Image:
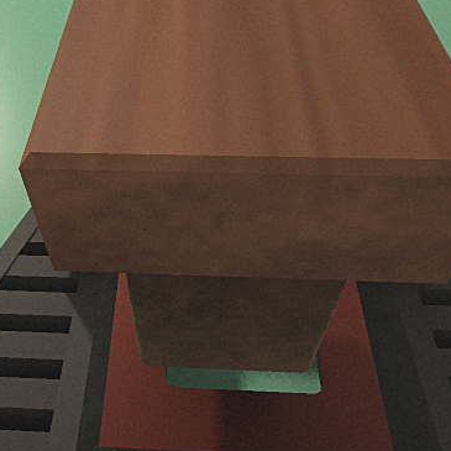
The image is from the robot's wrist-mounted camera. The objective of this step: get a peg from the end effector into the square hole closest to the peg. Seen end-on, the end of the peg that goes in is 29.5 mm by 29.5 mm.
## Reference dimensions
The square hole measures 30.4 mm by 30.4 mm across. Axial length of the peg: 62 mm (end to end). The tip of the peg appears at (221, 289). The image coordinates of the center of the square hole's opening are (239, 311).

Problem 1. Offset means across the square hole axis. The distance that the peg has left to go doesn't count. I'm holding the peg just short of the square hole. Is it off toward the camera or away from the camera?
It's off toward the camera.
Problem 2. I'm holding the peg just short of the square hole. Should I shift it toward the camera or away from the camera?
I should shift it away from the camera.
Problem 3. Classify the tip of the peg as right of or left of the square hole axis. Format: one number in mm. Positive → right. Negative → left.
-4.1
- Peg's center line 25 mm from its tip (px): (228, 214)
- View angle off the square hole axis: 26°
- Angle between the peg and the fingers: 90°
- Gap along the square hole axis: 13.6 mm
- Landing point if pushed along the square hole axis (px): (219, 321)
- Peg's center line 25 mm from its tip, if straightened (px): (227, 213)
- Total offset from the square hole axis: 4.9 mm
